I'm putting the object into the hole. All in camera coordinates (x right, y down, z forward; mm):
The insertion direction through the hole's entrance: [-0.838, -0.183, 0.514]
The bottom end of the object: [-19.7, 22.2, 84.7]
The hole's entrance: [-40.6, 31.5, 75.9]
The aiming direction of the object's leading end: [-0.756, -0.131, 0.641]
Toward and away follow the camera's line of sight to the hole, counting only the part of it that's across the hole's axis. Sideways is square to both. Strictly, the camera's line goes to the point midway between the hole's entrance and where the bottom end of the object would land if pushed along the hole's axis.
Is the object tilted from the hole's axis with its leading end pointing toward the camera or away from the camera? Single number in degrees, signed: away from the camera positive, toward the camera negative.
+9

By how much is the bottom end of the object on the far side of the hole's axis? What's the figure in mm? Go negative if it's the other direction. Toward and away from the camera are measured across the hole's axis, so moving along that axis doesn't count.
+8.0

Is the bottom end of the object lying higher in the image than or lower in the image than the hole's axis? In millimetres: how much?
higher, 20.2 mm

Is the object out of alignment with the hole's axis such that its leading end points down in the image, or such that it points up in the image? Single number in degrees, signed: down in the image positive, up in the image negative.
-3
